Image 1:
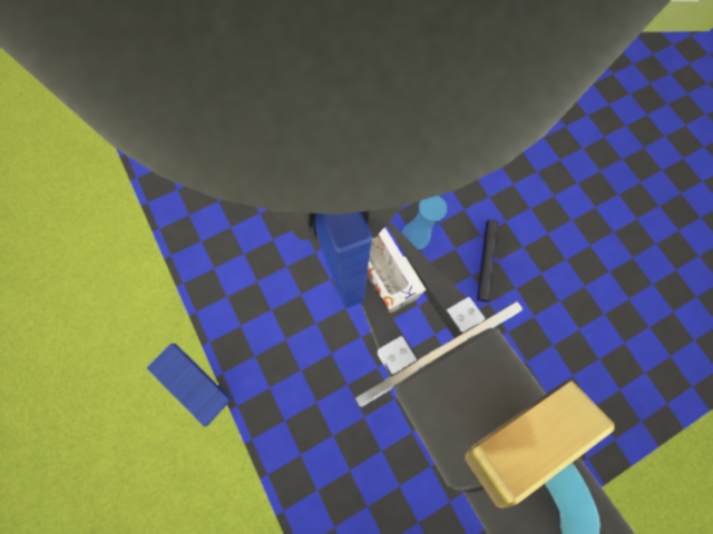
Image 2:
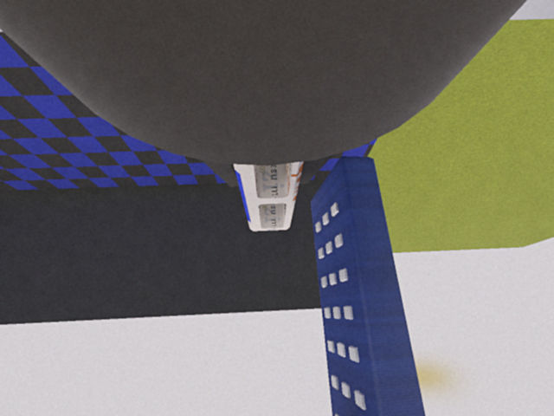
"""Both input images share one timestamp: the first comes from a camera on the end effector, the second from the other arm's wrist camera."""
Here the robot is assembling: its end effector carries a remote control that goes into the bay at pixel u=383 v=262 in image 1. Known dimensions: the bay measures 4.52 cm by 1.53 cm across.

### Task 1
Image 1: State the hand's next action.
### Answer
Turn the remote control 7° counterclockwise, as seen from its rear end. Shift the remote control 26 mm right and 12 mm to the far side. Then slide it straight in.
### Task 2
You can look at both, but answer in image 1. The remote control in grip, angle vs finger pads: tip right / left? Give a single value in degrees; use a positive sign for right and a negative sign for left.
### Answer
+2
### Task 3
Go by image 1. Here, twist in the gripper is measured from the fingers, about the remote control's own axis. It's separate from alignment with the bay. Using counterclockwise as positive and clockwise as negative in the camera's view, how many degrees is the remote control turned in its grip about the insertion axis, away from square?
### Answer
+19°
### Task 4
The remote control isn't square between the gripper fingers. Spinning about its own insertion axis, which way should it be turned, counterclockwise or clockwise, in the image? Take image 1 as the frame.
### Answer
clockwise
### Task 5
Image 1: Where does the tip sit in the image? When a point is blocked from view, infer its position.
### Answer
(342, 275)
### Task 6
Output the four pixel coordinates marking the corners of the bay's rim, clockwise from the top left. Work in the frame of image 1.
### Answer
(356, 239), (376, 229), (410, 285), (390, 296)
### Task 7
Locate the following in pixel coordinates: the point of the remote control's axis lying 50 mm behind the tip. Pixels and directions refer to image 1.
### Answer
(339, 249)
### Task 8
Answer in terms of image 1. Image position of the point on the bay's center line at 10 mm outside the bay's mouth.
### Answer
(384, 257)
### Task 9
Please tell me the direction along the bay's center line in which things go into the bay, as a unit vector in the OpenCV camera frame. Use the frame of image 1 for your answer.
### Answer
[-0.01, 0.29, 0.96]
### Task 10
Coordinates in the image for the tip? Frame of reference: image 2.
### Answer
(337, 181)
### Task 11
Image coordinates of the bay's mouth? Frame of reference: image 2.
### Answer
(273, 177)
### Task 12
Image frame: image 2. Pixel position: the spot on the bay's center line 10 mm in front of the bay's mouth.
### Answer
(274, 199)
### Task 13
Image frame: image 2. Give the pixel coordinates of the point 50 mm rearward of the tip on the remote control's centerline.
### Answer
(354, 302)
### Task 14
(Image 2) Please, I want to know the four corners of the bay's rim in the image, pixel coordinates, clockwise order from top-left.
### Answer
(251, 147), (295, 145), (288, 197), (257, 198)
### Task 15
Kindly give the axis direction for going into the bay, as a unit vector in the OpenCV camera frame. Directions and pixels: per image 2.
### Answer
[-0.05, -0.93, 0.35]
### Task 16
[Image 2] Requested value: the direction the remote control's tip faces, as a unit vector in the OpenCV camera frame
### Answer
[-0.05, -0.93, 0.35]
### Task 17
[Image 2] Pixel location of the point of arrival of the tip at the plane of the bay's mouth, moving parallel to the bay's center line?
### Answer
(336, 179)
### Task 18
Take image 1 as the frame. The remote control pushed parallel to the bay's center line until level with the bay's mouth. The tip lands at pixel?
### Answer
(342, 275)
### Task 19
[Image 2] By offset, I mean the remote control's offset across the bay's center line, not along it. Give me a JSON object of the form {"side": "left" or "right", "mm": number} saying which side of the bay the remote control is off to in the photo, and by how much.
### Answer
{"side": "right", "mm": 27}
